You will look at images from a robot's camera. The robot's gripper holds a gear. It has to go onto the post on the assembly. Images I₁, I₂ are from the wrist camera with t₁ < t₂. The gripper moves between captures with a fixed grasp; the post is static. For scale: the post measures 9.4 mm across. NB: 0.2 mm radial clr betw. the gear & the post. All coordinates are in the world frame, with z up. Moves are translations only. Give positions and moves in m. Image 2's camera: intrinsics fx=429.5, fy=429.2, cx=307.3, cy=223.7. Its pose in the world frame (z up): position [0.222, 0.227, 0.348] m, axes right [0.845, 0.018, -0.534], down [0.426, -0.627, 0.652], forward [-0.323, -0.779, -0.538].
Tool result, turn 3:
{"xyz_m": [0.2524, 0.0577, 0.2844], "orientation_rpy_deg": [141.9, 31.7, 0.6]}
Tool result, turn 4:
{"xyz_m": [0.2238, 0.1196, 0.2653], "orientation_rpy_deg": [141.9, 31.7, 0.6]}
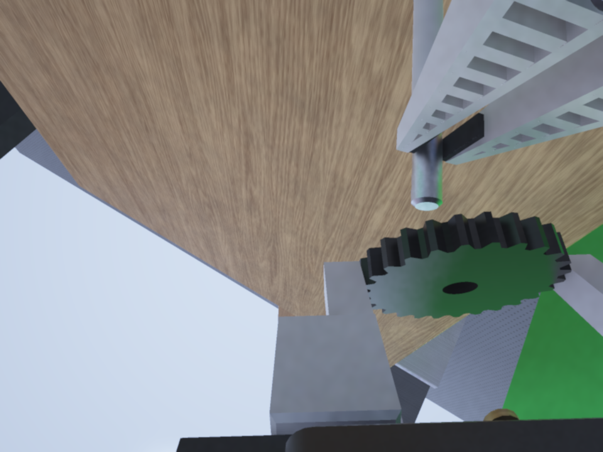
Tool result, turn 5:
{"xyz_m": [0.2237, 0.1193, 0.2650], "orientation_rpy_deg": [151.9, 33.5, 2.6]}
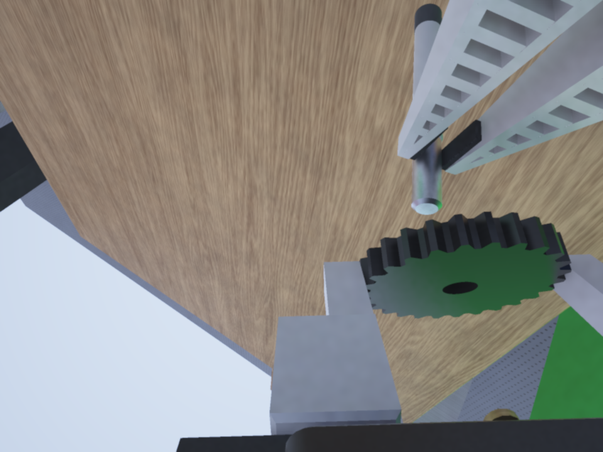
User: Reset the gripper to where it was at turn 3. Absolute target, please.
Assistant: [0.2524, 0.0577, 0.2844]

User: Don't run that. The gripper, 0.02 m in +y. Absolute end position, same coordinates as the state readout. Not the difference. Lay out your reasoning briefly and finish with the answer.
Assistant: Now at [0.2237, 0.1193, 0.2650]
Move by [0.0000, 0.0200, 0.0000]
x: 0.2237 + 0.0000 = 0.2237
y: 0.1193 + 0.0200 = 0.1393
z: 0.2650 + 0.0000 = 0.2650
Final answer: [0.2237, 0.1393, 0.2650]
